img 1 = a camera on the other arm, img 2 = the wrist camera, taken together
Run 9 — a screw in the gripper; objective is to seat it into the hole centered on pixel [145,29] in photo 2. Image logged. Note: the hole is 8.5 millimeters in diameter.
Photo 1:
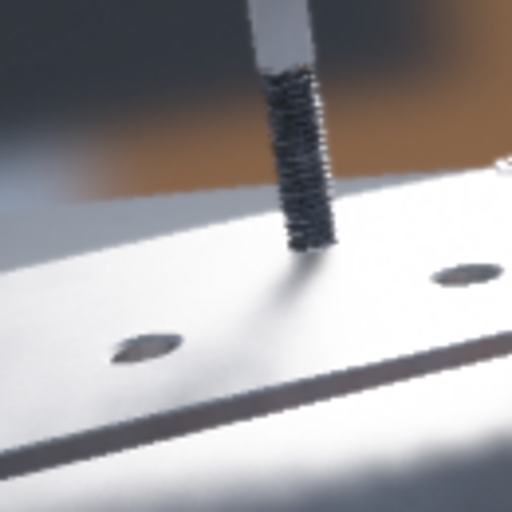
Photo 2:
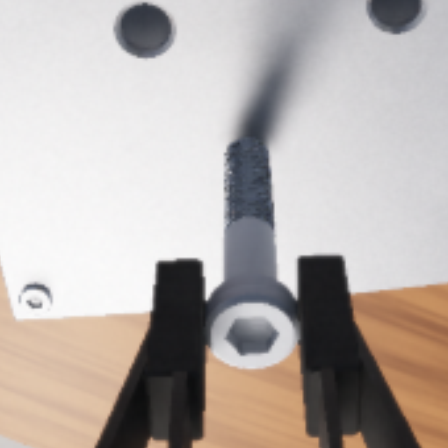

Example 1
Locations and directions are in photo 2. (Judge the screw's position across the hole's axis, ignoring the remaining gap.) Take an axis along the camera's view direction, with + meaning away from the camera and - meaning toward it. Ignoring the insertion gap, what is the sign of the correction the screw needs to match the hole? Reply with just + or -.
-

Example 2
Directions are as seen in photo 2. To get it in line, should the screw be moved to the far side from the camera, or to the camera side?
To the camera side, 21.3 mm.

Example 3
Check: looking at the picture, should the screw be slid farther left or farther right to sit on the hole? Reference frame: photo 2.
Farther left

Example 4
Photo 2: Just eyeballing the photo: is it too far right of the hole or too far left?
It's too far right.

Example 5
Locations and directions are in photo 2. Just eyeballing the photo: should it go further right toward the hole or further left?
It should go further left.
